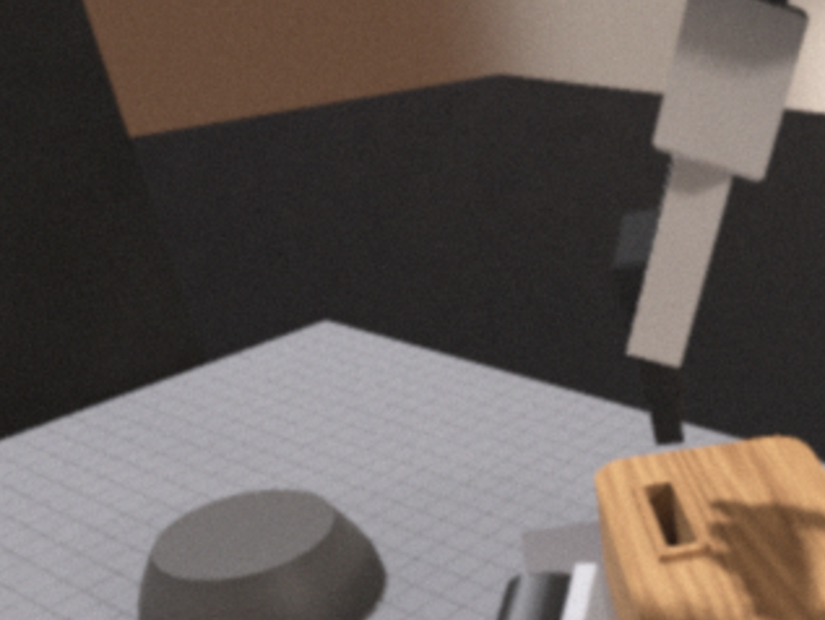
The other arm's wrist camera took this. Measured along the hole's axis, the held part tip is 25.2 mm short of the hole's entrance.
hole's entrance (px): (669, 512)
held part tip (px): (671, 416)
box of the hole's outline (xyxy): [642, 481, 698, 548]
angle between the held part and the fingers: 24 degrees
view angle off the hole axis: 58 degrees
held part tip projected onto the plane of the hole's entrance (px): (676, 500)
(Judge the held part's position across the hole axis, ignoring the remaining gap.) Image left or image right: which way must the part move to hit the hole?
Image left
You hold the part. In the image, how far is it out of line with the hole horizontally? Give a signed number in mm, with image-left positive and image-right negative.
-2 mm
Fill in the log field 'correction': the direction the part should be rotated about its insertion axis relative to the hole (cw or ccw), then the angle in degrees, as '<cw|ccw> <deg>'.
ccw 15
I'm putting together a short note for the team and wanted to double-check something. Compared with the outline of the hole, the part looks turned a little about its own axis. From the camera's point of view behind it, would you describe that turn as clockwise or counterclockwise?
Clockwise
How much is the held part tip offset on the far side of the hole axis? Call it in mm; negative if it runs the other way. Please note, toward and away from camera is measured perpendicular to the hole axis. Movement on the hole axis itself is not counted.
+6
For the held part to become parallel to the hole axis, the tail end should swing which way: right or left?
right
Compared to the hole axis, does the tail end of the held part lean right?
no
